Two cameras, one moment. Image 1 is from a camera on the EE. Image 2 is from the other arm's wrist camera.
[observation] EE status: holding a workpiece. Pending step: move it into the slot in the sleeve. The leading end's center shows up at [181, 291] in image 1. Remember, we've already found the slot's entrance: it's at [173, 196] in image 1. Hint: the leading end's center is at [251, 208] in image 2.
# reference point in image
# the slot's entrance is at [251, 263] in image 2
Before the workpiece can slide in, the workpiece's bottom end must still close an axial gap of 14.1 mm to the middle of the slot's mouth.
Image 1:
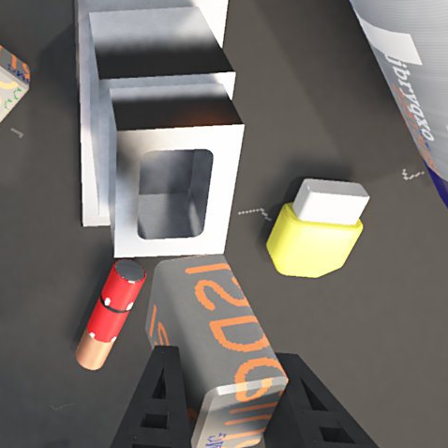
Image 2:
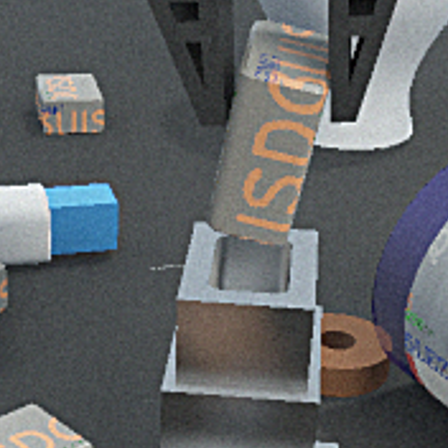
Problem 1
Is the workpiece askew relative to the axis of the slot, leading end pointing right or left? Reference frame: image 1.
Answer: left
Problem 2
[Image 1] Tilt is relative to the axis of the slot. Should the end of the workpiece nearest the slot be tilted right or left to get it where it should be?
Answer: right
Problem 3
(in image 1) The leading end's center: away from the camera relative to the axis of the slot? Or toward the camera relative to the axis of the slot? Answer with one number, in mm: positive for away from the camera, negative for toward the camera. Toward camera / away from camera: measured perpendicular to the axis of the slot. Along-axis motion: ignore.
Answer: +10.1
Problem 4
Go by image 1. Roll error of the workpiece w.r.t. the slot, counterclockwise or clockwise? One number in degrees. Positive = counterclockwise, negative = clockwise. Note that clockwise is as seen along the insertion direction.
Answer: -2
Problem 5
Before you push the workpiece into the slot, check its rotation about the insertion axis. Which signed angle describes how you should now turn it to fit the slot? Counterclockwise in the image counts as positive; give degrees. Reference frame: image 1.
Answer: +2°
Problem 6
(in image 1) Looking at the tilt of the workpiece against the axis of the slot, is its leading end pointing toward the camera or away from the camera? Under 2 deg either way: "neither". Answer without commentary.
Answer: toward
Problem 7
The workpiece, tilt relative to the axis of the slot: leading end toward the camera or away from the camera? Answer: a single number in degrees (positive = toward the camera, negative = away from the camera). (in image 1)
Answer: +8
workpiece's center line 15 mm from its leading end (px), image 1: [212, 363]
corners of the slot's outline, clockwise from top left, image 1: [140, 151], [215, 147], [203, 237], [136, 240]
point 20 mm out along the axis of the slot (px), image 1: [194, 271]
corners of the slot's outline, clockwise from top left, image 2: [217, 234], [292, 239], [288, 294], [206, 288]
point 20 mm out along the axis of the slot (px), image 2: [258, 146]
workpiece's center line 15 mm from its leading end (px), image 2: [273, 118]
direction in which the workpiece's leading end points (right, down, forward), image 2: [-0.20, 0.75, 0.63]
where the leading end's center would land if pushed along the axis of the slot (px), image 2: [246, 292]
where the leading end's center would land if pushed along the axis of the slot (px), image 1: [169, 239]
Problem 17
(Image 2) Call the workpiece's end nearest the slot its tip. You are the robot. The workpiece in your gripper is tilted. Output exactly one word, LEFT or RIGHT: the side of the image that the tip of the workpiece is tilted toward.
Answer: LEFT
